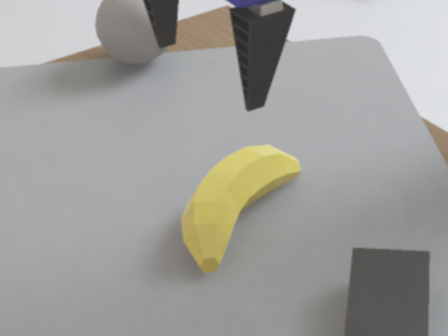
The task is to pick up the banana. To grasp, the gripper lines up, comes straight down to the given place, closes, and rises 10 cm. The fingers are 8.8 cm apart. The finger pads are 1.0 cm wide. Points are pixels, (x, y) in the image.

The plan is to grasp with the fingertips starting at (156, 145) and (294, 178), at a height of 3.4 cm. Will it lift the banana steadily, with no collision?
No.
